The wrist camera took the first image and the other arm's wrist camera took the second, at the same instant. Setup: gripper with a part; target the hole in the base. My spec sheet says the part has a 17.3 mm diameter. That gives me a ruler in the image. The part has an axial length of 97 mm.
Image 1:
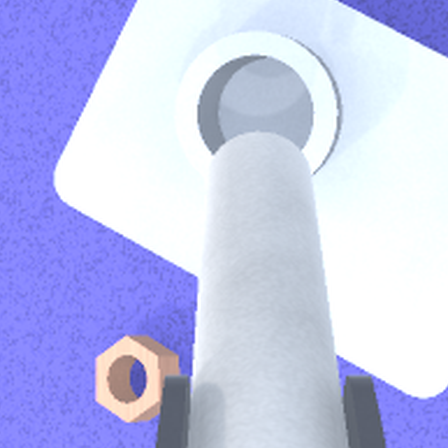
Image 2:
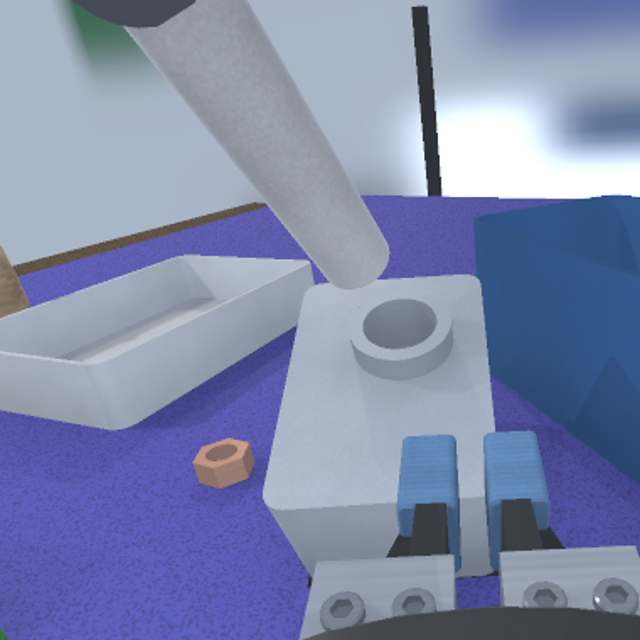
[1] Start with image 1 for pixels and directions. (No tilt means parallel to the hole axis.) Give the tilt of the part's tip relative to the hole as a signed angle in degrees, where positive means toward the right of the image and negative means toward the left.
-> -10°
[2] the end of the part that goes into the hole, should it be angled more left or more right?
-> right
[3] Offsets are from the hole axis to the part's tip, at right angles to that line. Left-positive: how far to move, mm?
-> 6.2 mm
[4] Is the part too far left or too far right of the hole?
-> right
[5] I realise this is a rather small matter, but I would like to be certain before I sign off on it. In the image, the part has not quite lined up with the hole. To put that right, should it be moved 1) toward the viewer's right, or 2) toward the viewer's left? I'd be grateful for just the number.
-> 2
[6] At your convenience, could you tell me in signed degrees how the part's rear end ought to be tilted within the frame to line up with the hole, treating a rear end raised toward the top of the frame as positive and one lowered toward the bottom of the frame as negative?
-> +18°
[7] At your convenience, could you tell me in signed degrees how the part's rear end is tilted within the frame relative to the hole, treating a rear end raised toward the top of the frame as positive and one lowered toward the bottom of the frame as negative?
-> -18°
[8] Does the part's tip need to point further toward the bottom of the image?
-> Yes
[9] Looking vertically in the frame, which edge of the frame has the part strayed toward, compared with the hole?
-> The bottom edge
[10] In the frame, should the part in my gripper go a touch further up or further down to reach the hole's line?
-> up
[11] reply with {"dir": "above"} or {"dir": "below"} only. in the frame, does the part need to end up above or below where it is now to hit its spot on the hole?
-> {"dir": "above"}
